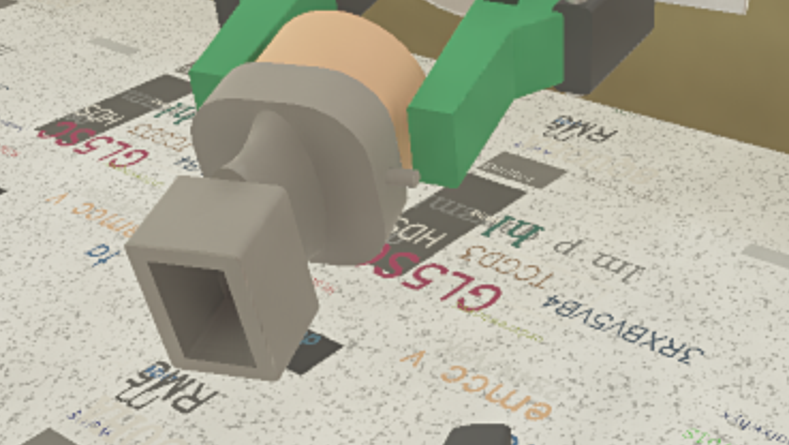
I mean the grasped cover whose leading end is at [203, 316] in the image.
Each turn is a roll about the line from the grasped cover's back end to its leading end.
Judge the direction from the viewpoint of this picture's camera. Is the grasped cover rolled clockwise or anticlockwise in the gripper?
anticlockwise
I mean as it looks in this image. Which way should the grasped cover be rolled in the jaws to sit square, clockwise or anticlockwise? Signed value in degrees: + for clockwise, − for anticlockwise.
+4
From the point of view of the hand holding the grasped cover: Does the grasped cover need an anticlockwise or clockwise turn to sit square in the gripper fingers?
anticlockwise
